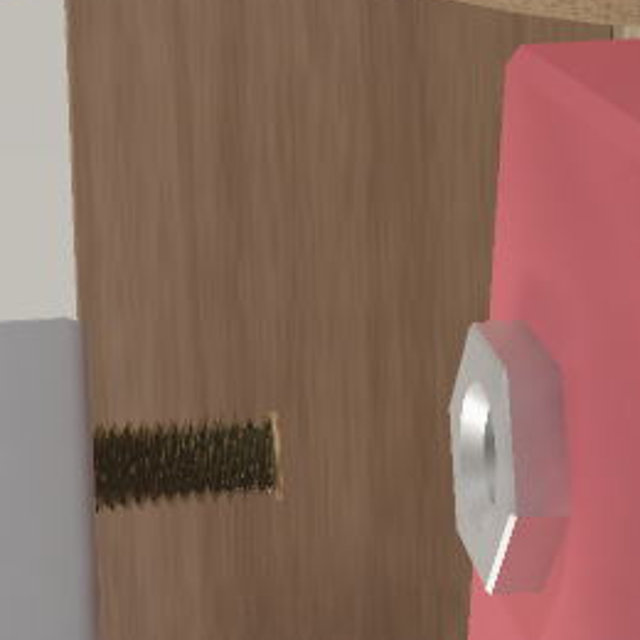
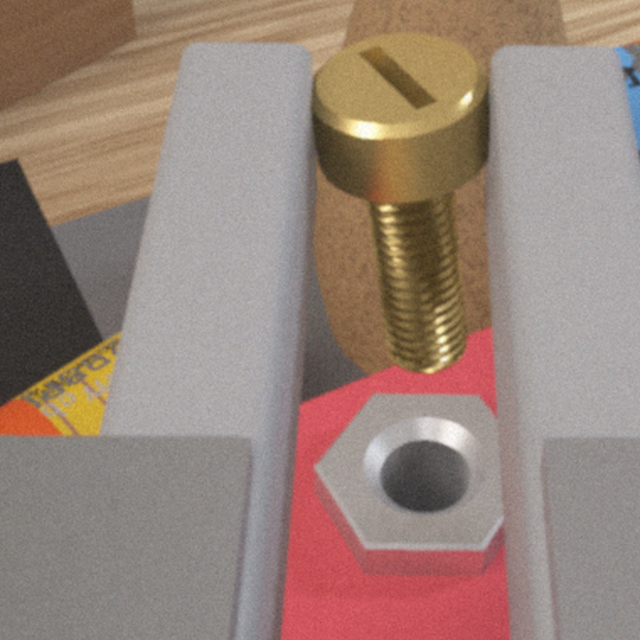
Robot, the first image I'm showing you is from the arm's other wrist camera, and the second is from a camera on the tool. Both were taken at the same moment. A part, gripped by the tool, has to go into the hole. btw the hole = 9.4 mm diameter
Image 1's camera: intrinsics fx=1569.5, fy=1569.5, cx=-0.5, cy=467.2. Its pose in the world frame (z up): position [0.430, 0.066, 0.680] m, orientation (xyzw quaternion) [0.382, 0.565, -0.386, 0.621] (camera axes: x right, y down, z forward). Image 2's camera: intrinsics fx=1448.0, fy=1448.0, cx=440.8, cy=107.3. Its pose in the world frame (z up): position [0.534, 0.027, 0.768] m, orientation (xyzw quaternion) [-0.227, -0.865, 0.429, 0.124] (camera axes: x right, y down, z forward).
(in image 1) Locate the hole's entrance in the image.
x=477, y=457

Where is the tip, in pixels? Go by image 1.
x=280, y=455

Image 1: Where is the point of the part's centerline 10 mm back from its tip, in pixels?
x=162, y=463

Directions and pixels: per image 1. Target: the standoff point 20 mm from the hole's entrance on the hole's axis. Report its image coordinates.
x=237, y=466

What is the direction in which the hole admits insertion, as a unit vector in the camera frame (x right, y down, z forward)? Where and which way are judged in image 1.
[1.00, -0.04, -0.07]

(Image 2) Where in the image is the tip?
x=427, y=346

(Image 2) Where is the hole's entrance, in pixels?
x=425, y=465

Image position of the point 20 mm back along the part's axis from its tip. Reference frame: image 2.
x=408, y=183

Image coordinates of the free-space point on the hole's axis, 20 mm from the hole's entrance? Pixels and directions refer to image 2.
x=428, y=326

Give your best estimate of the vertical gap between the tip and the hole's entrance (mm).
16.3

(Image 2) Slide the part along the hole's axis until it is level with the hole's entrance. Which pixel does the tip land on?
x=425, y=457

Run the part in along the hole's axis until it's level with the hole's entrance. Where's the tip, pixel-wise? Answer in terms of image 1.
x=475, y=447

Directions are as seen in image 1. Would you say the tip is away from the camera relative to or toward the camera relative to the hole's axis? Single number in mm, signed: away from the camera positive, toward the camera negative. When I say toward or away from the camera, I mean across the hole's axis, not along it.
0.7

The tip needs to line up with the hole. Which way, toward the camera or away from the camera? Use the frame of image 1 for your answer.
Toward

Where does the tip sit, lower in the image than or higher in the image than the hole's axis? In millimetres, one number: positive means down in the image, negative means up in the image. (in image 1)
-0.8

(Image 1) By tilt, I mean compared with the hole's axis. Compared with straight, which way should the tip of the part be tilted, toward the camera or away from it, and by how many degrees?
Away from the camera, 5°

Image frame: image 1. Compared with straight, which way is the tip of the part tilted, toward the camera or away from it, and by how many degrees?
Toward the camera, 5°

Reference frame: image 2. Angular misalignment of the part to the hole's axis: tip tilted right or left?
Right

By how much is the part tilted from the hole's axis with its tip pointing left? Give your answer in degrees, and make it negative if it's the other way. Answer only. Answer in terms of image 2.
-6
